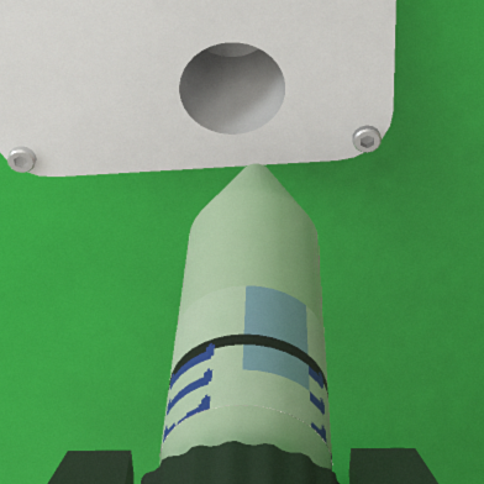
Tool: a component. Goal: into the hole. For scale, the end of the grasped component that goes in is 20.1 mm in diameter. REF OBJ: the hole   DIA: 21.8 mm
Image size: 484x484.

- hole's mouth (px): (232, 89)
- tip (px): (255, 175)
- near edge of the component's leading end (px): (255, 163)
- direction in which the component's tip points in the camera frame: [0.06, -0.51, 0.86]
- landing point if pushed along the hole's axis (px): (251, 82)
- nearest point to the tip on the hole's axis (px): (233, 183)

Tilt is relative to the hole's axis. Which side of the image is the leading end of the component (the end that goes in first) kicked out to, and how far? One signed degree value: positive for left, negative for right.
-3°

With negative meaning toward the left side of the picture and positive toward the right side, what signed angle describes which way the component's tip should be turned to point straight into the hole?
-3°

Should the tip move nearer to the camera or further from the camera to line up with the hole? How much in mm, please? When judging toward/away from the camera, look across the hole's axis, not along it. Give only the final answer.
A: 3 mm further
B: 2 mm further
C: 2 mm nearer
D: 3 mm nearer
B

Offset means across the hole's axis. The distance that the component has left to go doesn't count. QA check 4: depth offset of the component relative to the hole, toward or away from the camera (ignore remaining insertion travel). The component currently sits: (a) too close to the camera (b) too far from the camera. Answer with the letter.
a

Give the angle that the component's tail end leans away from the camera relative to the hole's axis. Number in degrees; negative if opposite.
0
